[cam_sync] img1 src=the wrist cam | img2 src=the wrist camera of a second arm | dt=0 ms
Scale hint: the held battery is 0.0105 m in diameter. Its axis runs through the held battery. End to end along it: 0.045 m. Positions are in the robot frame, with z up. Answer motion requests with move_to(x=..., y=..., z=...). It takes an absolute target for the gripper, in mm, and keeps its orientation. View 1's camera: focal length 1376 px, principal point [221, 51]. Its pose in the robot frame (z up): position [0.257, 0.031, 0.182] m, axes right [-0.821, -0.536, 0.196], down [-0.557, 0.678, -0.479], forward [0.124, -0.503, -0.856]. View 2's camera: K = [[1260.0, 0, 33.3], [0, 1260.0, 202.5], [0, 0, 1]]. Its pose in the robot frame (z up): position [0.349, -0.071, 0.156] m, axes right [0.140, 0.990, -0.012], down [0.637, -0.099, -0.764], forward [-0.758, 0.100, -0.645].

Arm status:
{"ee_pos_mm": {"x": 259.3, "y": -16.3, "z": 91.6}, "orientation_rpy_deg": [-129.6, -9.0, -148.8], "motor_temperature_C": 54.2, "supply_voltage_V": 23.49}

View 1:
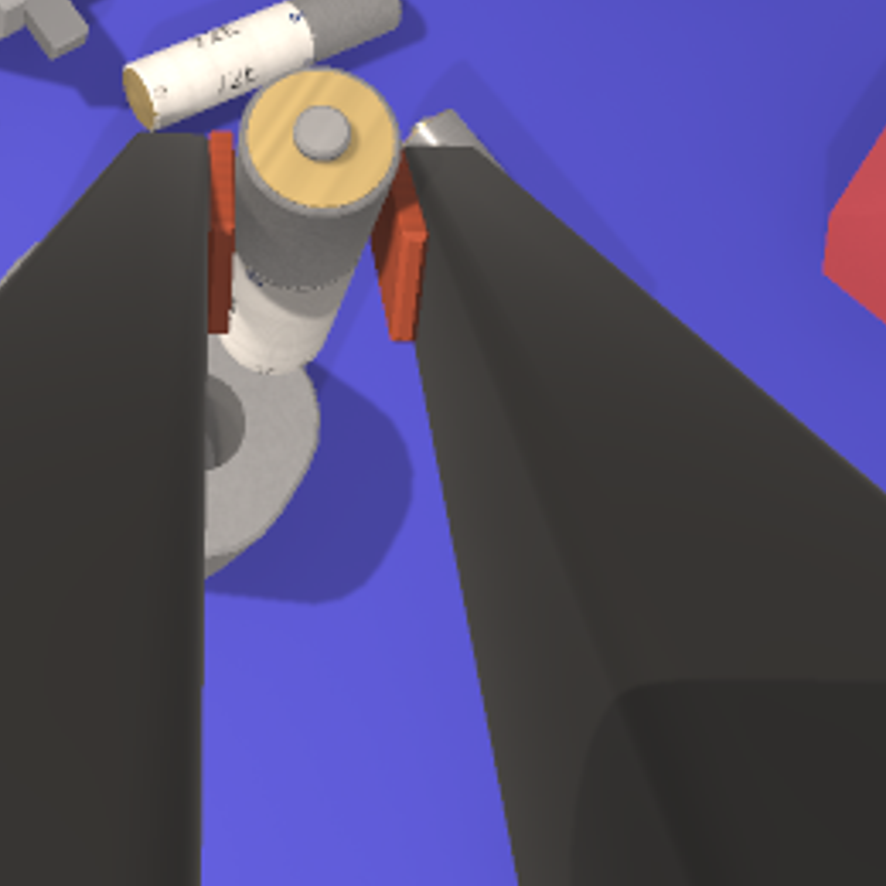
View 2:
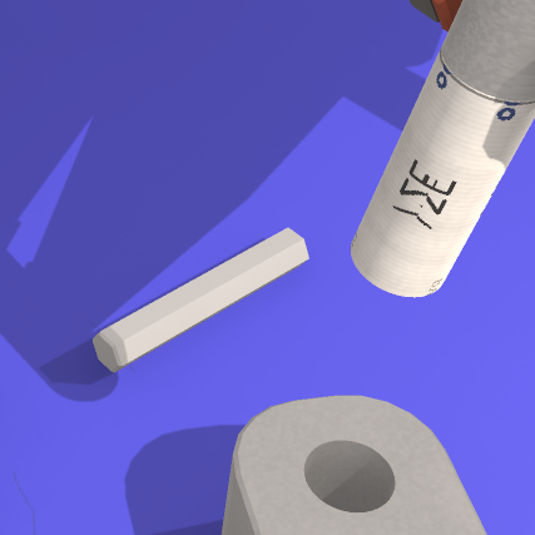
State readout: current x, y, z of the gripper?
{"x": 259.3, "y": -16.3, "z": 91.6}

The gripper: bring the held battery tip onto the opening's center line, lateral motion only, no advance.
move_to(x=259.4, y=-15.9, z=91.6)
